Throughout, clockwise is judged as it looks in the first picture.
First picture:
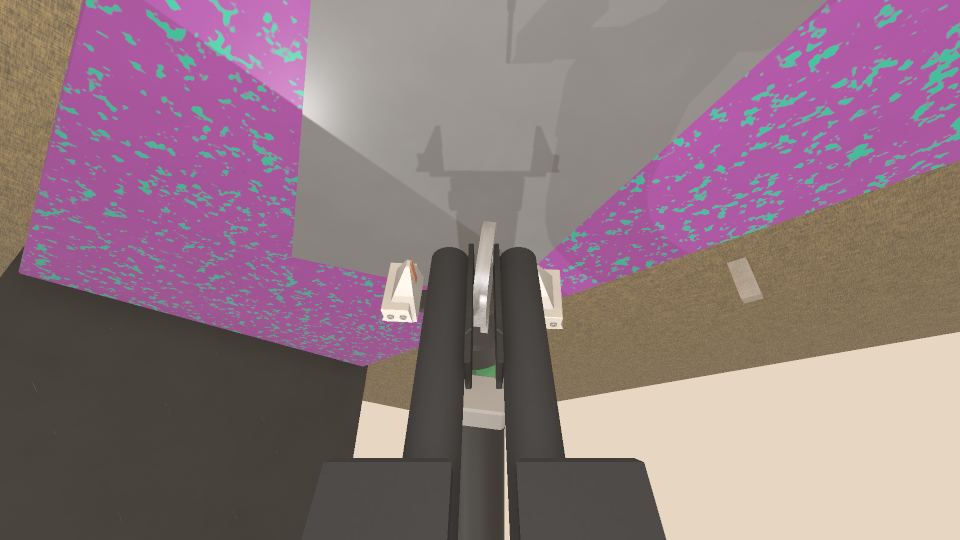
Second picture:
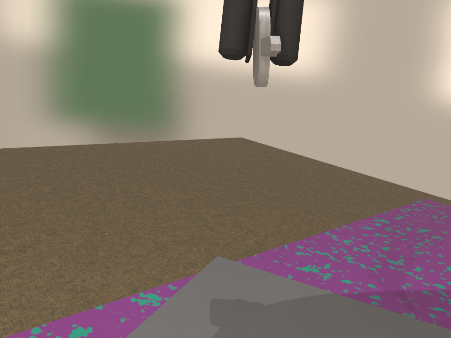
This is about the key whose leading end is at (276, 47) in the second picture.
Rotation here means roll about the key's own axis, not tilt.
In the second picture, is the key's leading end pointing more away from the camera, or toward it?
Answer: toward

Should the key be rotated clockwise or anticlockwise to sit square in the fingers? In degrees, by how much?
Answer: 7° anticlockwise
